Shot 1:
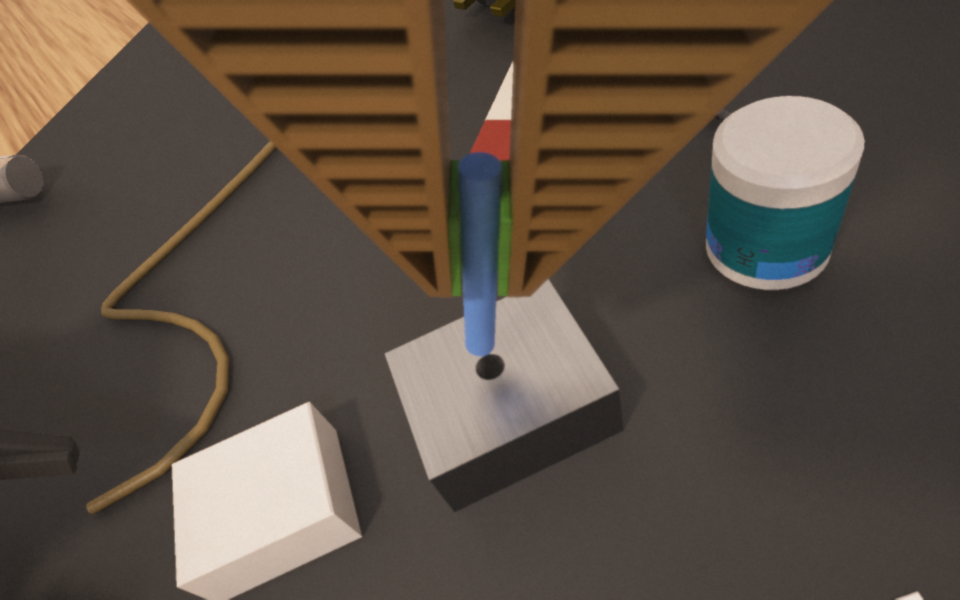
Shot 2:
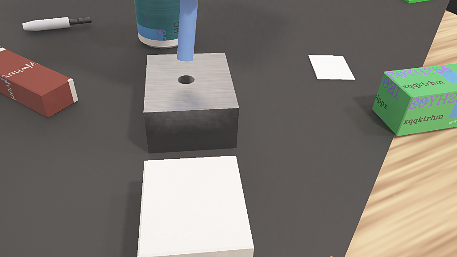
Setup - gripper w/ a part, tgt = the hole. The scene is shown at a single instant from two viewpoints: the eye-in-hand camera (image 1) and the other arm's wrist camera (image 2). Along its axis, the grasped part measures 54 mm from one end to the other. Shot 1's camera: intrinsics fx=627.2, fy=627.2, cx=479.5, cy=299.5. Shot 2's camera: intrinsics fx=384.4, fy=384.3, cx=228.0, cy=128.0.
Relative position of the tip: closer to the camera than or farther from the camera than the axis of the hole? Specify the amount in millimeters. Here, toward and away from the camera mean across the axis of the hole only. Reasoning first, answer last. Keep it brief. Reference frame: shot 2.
Shot 2: tip at [184, 58], hole at [186, 79]
Shot 1: tip at [480, 343], hole at [490, 366]
Let g be the gap along the axis, d the offset away from shot 2's camera, and s the offset to the right in shot 2
s ≈ -0.1 mm
In shot 2 it looks 8.6 mm out along the axis: 0.85 g + 0.52 d = 8.6
In shot 1 it looks -0.1 mm across the axis (right is positive): 1.0 d + 0.02 s = -0.1
Solving: g = 10.2 mm, d = -0.1 mm
So: closer, 0.1 mm
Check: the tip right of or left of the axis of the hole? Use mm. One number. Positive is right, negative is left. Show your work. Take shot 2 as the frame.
Tip at [184, 58], hole at [186, 79]
Gap along the axis ≈ 10.2 mm
Pushed straight in, it lands at [185, 79]
Its miss has a component of 0.3 px left
Scale that way ≈ 2.3 px/mm
Offset = 0.3 / 2.3 = 0.1 mm
So: -0.1
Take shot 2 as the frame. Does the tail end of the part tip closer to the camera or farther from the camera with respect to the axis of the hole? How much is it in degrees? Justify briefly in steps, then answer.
Tip at [184, 58]
20 mm back along its center line: [188, 10]
If it were straight, that would be at [183, 12]
The difference has a component of 4.0 px farther from the camera
At about 0.99 px/mm, that's 4.0 / 0.99 = 4.0 mm
Its tail end leans asin(4.0 / 20) = 12° that way, so its tip points closer to the camera
So: farther, 12 degrees
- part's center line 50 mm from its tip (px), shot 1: [480, 182]
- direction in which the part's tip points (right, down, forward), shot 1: [0.00, 0.58, 0.81]
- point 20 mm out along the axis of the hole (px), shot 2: [184, 37]
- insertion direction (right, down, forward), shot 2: [-0.04, 0.78, 0.63]
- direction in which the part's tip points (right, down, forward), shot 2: [-0.12, 0.89, 0.44]
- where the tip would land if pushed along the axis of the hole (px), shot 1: [489, 366]
